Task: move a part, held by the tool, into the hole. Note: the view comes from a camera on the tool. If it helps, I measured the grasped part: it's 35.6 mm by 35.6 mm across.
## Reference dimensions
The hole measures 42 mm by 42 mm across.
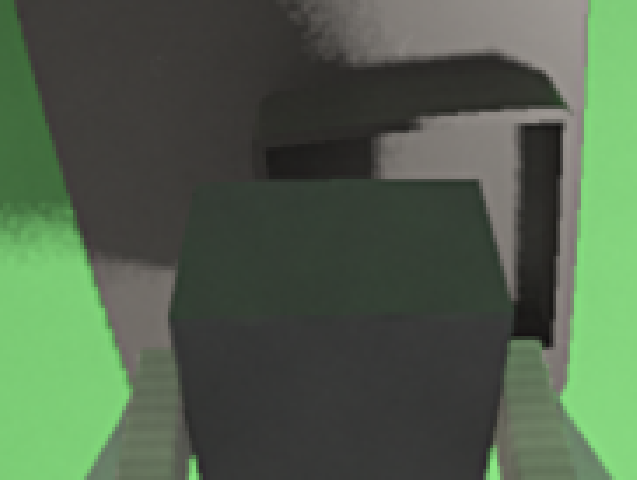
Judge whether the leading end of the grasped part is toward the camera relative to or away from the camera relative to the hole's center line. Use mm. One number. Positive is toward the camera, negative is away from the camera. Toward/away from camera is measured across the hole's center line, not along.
4.5

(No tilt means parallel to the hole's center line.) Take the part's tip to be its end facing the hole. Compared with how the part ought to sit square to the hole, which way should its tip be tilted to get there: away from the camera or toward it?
Away from the camera

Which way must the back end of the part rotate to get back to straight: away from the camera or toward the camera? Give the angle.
Toward the camera, 2°

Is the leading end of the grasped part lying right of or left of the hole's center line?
left

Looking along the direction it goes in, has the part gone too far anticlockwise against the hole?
No
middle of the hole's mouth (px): (423, 256)
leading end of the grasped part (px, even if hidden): (338, 288)
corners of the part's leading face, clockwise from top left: (201, 184), (474, 180), (453, 376), (225, 381)
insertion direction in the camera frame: [-0.10, -0.68, 0.73]
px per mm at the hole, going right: 6.6
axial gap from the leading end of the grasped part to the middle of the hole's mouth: 11.8 mm
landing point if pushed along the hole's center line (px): (336, 242)
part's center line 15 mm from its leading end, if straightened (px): (342, 359)
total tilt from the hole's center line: 3°
